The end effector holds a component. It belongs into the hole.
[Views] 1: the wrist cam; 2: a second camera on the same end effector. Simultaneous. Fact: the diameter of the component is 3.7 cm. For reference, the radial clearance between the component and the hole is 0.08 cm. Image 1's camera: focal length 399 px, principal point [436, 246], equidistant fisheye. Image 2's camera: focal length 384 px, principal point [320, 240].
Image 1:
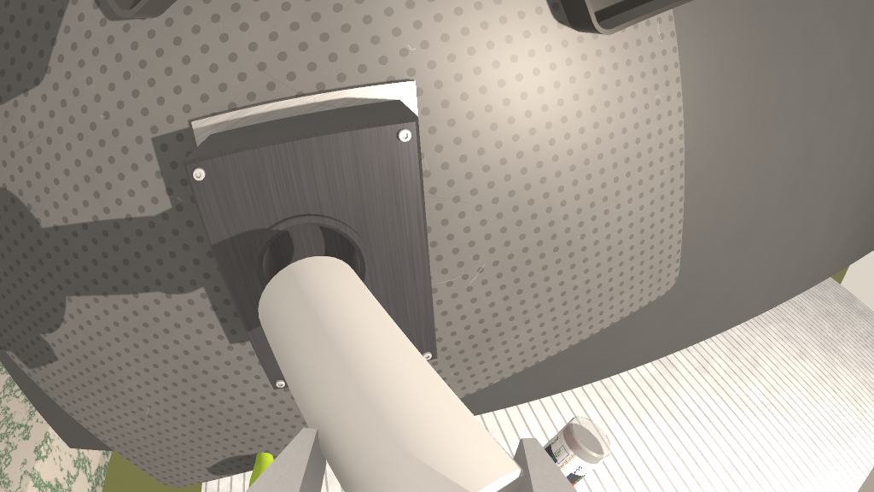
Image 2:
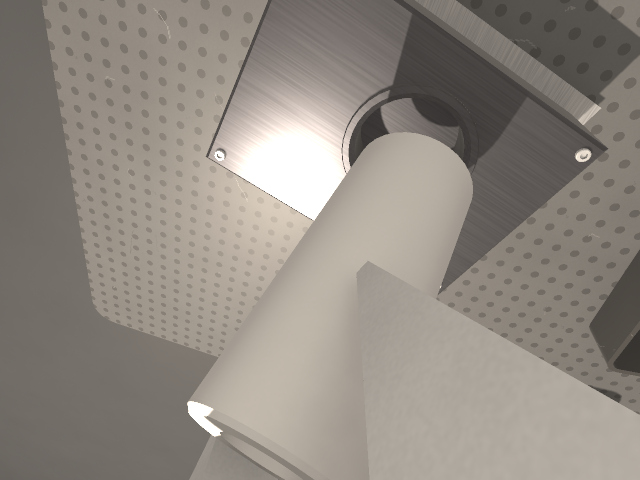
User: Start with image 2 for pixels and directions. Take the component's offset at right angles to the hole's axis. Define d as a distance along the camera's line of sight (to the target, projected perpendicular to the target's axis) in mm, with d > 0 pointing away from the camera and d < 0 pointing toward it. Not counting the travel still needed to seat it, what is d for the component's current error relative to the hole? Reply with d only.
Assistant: 1.2
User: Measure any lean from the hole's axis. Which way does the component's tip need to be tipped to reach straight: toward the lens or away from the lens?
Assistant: Away from the lens, by 12°.
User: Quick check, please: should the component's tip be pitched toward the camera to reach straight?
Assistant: No
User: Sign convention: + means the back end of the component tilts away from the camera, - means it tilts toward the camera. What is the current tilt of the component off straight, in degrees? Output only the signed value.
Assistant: +12
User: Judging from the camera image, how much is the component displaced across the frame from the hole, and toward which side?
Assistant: 1.4 mm toward the right
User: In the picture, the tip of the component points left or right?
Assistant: right
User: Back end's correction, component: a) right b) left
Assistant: a
